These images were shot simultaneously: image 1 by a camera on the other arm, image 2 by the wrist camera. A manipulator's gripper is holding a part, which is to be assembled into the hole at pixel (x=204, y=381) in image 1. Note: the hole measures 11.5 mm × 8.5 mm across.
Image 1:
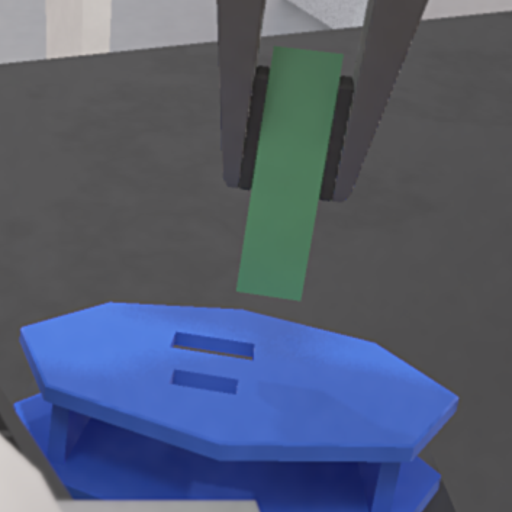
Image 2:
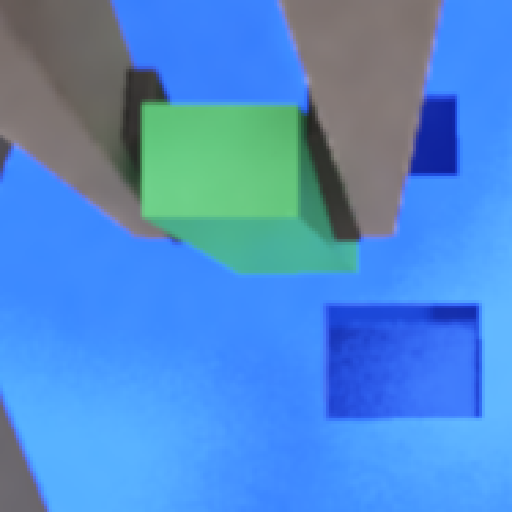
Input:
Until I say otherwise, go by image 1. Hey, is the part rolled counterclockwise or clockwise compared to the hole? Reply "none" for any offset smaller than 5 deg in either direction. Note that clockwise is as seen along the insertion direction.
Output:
none
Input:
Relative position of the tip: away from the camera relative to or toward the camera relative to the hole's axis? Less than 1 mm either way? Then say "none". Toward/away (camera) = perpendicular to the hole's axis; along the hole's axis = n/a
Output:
Away
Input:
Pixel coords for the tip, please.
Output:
(268, 291)
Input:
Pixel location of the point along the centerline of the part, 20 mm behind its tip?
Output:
(286, 179)
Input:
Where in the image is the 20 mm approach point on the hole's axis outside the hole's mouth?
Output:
(221, 268)
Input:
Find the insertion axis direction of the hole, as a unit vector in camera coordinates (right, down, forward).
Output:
[-0.12, 0.95, 0.27]
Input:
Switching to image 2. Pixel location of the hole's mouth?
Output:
(401, 135)
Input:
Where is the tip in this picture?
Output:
(298, 230)
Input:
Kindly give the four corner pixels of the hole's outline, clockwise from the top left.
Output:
(345, 94), (457, 93), (458, 176), (345, 176)
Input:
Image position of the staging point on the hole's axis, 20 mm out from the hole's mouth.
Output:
(384, 97)
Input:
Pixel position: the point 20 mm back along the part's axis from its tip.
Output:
(265, 201)
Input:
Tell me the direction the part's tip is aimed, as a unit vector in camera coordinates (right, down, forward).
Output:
[0.01, 0.02, 1.00]
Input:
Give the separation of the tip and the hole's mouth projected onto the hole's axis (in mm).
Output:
15 mm
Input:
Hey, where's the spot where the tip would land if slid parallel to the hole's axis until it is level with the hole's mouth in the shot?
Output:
(318, 248)
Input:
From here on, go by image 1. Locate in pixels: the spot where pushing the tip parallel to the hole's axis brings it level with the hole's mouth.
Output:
(255, 369)
